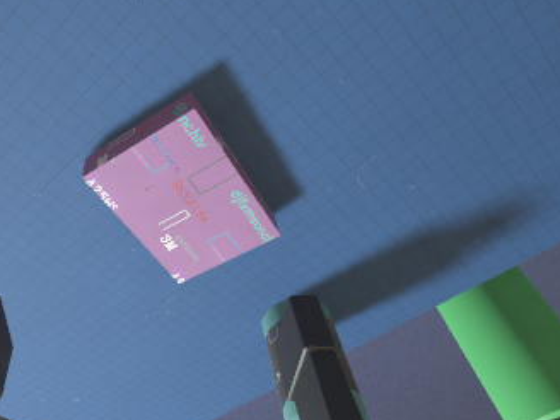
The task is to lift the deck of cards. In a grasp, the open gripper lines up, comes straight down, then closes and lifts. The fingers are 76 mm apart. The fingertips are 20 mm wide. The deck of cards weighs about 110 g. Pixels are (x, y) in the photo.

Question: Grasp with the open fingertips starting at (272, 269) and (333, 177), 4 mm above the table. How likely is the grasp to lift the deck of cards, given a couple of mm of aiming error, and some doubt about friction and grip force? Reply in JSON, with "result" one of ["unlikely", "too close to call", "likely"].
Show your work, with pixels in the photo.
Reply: Way in: clear.
Between the pads: nothing. They close 8 mm to the side of it.
Answer: {"result": "unlikely"}
